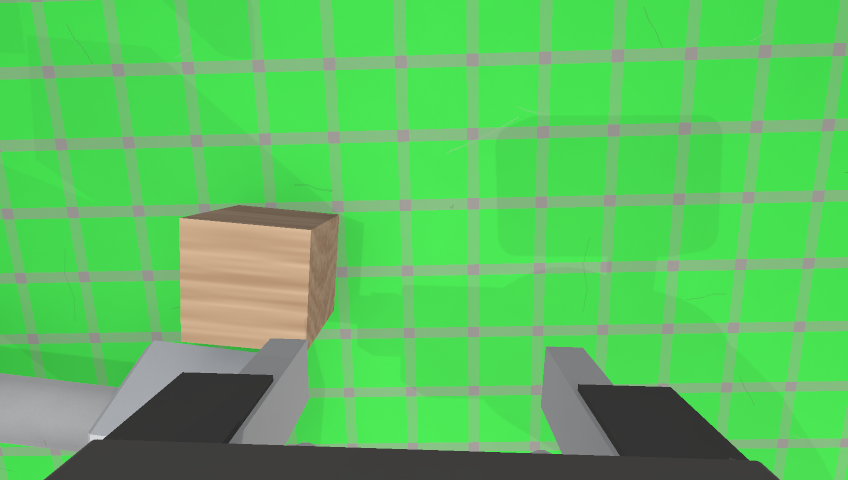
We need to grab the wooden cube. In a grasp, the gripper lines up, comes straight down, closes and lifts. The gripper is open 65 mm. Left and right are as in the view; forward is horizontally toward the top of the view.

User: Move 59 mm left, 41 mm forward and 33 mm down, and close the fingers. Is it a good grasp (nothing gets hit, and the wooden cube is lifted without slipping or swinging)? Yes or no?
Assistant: Yes
